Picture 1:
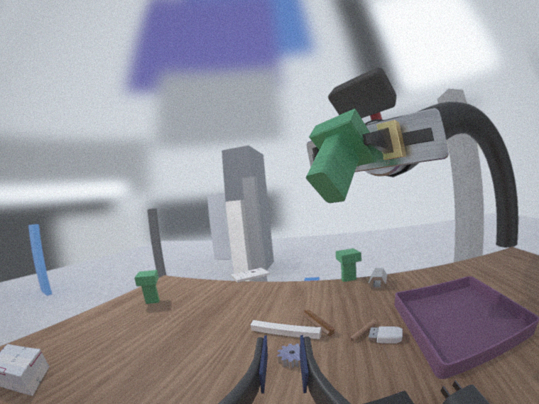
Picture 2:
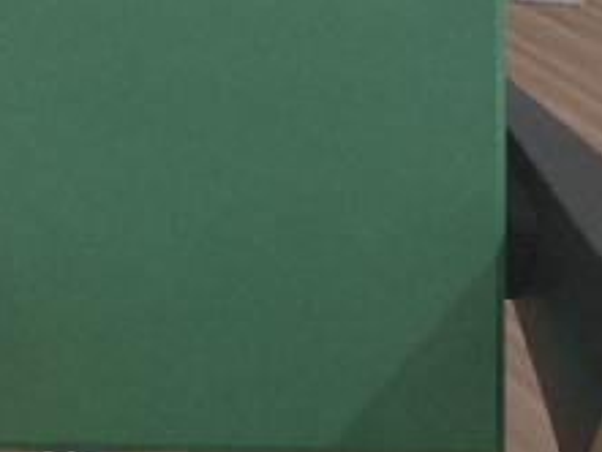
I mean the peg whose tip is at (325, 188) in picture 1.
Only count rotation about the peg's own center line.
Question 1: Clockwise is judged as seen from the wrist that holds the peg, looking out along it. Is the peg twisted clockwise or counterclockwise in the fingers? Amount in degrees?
clockwise, 4 deg
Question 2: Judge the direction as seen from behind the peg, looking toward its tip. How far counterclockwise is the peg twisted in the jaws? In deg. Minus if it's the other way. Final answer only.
-4
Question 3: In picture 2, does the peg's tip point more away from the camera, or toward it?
away
